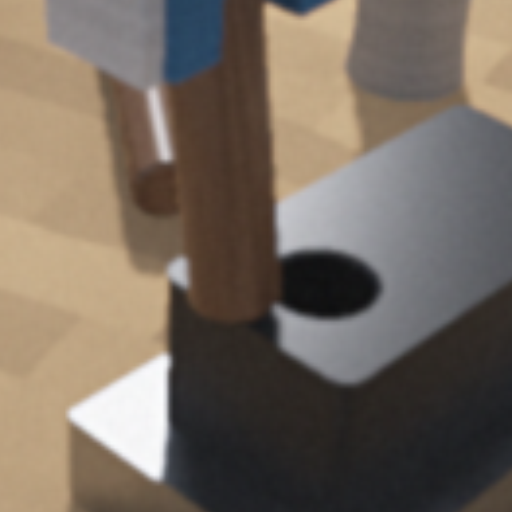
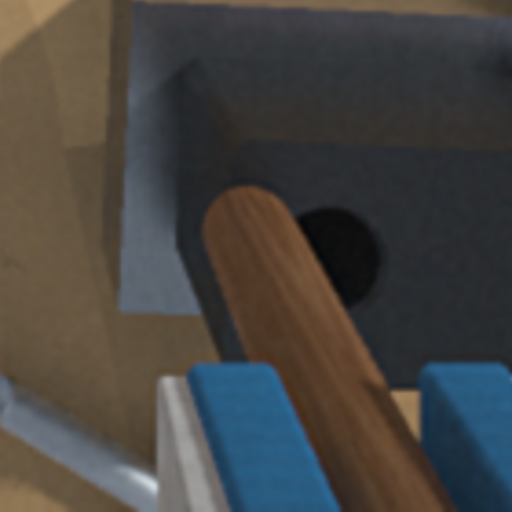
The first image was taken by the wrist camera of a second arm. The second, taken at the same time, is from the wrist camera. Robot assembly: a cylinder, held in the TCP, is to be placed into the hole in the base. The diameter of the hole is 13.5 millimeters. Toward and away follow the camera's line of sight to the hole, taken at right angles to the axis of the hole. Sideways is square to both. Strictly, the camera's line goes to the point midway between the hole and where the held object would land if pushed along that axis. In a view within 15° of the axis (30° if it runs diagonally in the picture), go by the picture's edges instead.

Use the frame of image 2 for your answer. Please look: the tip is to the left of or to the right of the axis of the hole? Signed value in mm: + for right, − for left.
-6.8

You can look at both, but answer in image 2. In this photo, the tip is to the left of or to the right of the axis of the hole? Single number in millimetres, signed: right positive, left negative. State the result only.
-6.8

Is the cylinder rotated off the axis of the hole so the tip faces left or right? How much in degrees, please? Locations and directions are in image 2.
1 deg right

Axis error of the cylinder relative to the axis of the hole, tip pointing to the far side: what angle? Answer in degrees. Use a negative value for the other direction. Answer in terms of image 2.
6

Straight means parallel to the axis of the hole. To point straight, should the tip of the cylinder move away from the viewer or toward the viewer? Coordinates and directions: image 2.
toward

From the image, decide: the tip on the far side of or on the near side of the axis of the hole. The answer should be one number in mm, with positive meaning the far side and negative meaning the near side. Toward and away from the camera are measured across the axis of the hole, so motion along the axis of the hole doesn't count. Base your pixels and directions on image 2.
-9.6

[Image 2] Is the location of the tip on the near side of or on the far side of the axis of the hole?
near side
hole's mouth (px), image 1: (322, 283)
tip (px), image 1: (235, 299)
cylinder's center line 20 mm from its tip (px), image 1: (224, 159)
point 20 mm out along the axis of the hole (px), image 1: (335, 145)
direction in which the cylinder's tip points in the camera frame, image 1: [0.07, 0.78, 0.63]
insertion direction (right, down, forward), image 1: [-0.05, 0.78, 0.63]
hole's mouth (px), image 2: (329, 264)
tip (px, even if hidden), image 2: (247, 229)
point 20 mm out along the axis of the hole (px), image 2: (406, 387)
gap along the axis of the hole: 0.7 mm
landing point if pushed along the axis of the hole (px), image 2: (245, 226)
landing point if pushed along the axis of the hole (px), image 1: (235, 303)

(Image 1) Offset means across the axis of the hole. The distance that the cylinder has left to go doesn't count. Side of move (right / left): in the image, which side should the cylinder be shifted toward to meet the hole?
Right

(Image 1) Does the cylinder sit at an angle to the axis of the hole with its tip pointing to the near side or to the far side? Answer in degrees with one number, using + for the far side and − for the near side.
0
